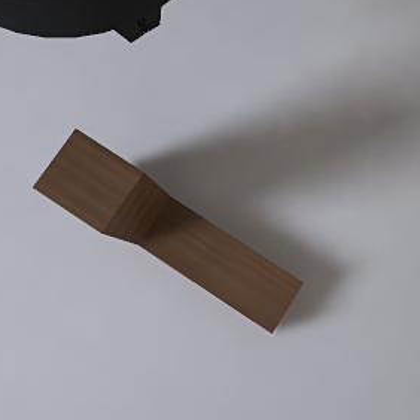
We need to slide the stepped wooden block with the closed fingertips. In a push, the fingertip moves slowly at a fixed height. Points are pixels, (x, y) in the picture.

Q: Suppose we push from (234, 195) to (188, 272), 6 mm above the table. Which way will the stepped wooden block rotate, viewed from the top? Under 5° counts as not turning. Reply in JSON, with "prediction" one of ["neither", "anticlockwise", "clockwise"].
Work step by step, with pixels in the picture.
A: In the picture, it goes mostly down.
The center of mass is at (144, 214). Projected to the push's height, it's at (153, 219).
The push's line passes right of the center of mass.
Pushing down, right of the center of mass, turns it clockwise.
Answer: {"prediction": "clockwise"}
